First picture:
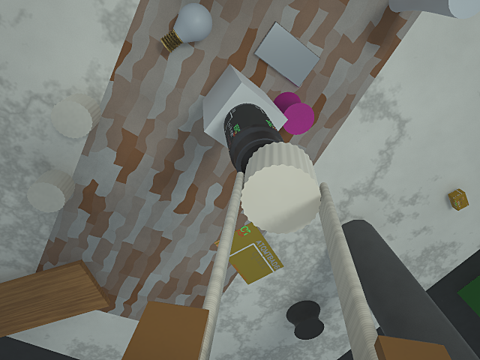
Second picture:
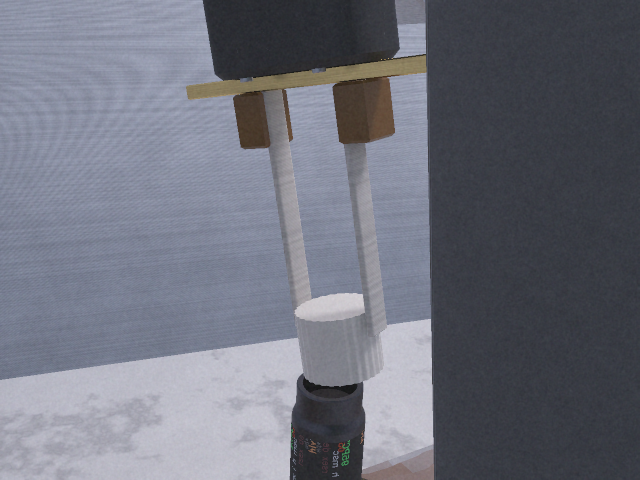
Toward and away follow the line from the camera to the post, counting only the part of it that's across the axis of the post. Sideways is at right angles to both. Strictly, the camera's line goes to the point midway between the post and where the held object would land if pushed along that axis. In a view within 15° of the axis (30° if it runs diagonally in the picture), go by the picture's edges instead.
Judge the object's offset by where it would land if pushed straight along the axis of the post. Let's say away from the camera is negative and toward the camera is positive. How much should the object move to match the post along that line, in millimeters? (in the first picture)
+3.5 mm
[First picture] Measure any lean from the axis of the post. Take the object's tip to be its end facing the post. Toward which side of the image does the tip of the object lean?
Right
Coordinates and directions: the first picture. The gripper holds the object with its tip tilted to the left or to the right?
The tip is tilted to the right.
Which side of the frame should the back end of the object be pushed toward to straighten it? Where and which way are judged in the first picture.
Right
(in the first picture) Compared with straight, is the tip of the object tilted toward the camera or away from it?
The tip is tilted 7° away from the camera.
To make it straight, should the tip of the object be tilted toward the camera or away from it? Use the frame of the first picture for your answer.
The tip should be tilted 7° toward the camera.
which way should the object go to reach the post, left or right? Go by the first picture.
left
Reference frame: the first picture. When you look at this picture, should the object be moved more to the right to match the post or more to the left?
left
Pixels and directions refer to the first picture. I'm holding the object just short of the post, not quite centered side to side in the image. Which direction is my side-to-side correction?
Leftward.
